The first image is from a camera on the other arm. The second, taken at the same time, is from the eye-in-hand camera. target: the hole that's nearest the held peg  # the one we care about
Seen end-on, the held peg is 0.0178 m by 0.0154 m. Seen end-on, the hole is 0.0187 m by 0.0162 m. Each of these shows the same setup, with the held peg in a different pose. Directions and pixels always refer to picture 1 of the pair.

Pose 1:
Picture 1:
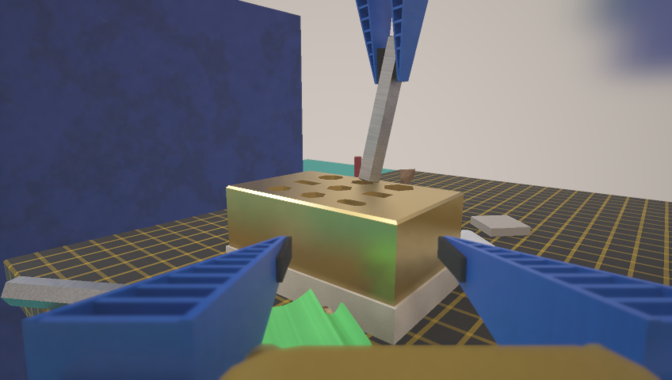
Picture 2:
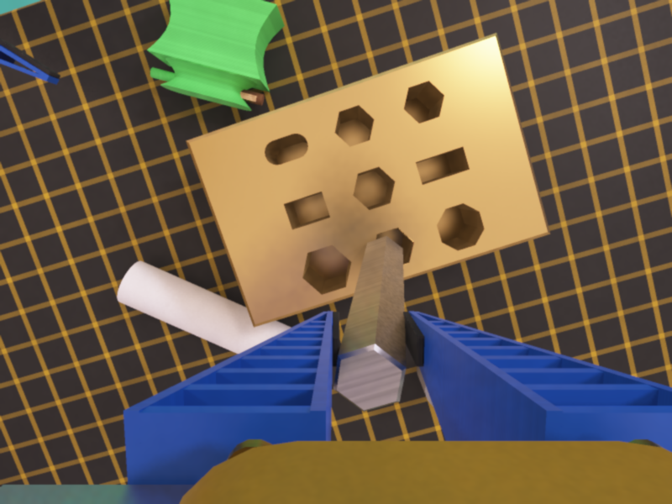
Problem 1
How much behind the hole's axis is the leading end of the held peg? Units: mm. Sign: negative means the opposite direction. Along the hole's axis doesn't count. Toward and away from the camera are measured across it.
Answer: -2

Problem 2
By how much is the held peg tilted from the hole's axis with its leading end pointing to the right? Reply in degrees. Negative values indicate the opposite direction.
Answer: -11
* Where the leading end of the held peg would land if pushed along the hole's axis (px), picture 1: [368, 182]

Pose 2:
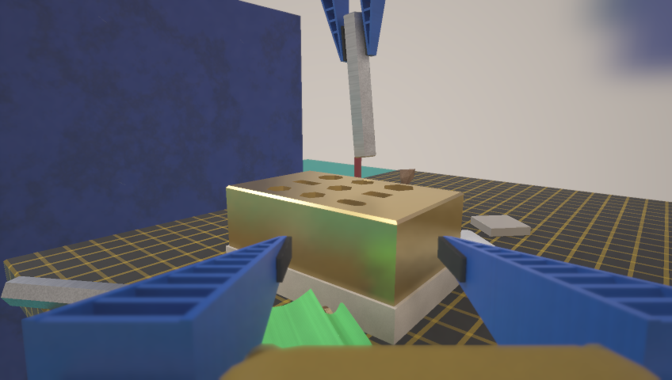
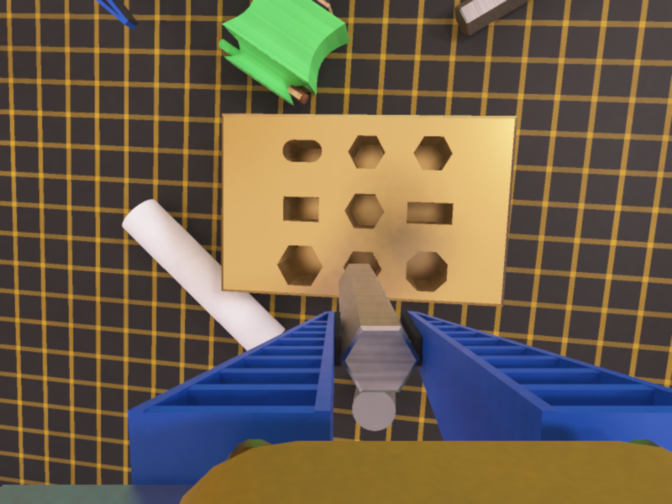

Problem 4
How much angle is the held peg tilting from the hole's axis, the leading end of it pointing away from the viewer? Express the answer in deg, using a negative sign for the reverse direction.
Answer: -4

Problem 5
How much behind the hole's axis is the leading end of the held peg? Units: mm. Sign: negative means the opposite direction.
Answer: 2

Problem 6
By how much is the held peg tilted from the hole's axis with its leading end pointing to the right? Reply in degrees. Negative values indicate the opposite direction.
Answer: 5
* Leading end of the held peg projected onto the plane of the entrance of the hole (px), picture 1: [364, 181]

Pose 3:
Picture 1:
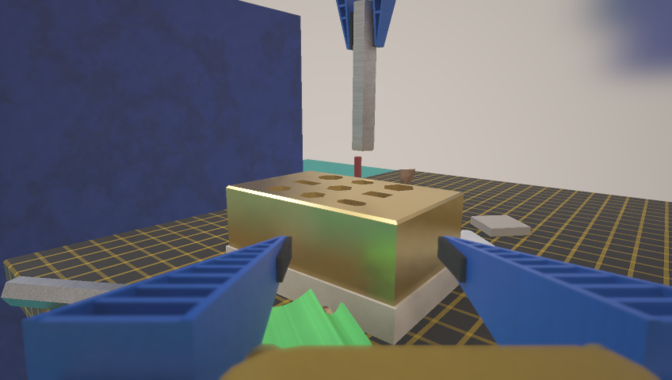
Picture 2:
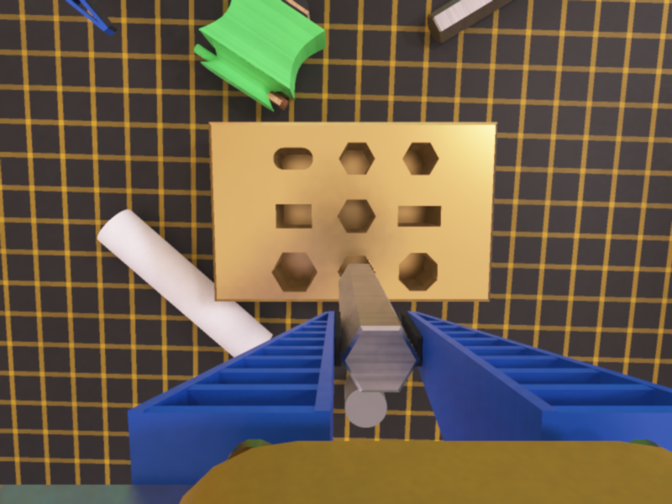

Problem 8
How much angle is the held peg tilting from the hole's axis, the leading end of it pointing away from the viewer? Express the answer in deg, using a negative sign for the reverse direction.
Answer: 0

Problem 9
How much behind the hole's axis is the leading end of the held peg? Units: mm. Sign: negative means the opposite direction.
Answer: 0

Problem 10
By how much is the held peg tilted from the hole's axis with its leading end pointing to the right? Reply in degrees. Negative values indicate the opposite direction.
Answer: 0
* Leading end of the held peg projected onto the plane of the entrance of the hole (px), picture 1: [362, 182]

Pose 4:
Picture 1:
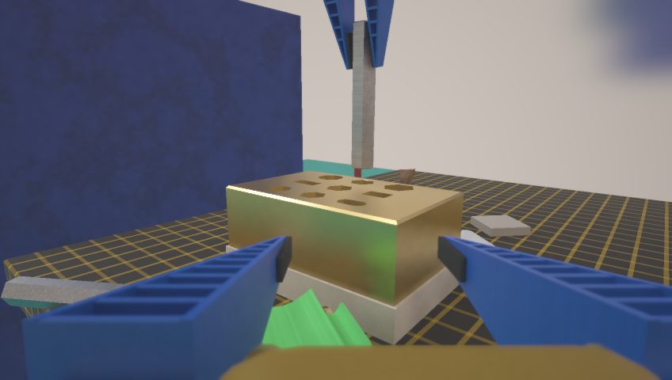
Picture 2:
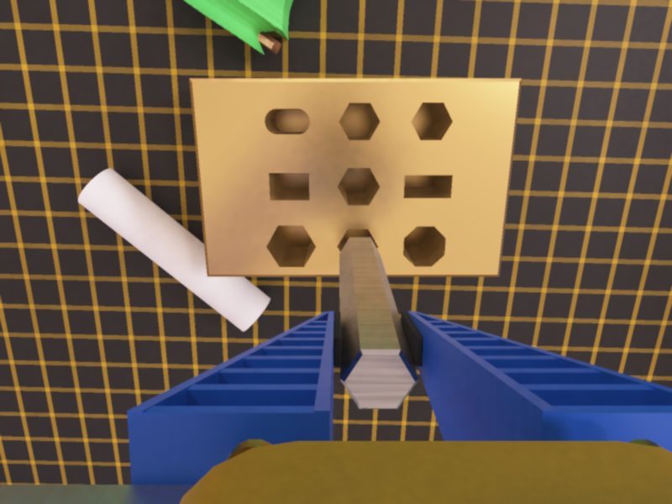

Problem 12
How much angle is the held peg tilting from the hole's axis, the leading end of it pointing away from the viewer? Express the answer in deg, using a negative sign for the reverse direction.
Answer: 0

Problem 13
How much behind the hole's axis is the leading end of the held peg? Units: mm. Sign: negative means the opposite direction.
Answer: 0

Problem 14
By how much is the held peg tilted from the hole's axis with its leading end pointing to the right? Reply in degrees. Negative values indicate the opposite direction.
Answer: 0
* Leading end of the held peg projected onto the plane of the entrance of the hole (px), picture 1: [362, 182]

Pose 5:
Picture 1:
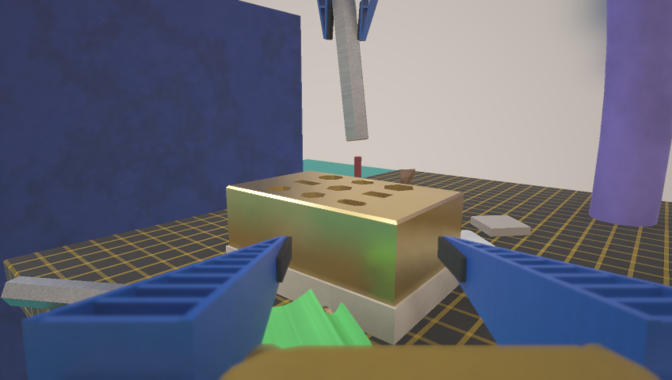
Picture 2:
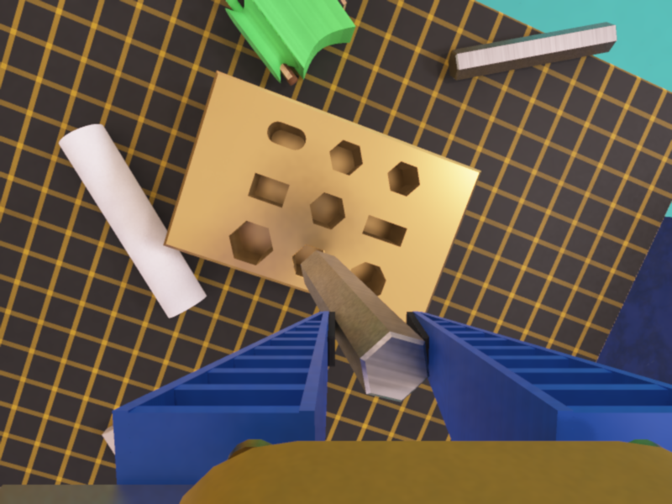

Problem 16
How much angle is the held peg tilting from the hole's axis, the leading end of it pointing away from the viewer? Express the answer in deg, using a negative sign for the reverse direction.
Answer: -5

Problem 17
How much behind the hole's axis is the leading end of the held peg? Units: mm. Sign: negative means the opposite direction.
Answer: -1

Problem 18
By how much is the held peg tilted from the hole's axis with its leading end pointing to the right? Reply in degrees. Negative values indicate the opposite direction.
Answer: 7
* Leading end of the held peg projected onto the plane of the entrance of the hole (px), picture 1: [356, 182]
